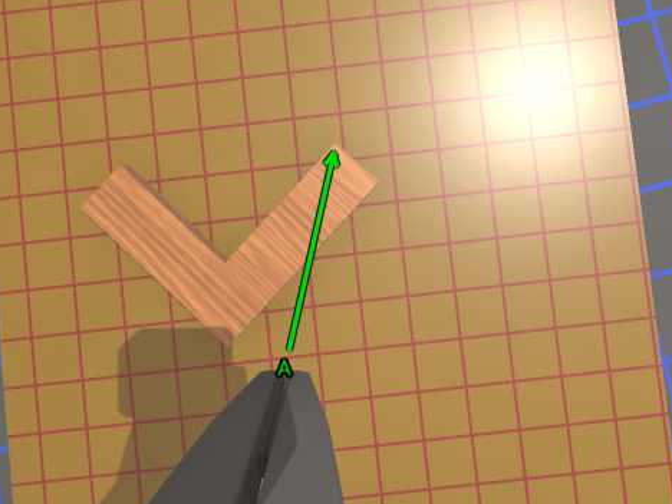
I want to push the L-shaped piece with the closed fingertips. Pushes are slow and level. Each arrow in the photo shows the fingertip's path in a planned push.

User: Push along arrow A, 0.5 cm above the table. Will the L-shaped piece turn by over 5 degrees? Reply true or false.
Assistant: true
